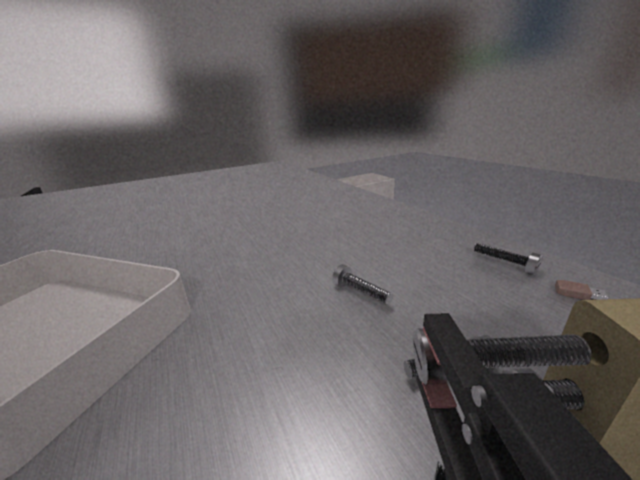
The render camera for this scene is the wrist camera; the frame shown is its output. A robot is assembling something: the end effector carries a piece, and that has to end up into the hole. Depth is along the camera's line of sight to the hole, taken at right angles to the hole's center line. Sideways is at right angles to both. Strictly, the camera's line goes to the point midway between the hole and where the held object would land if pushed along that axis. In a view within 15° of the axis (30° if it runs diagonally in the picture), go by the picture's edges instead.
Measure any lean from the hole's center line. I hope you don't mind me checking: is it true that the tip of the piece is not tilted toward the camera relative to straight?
No
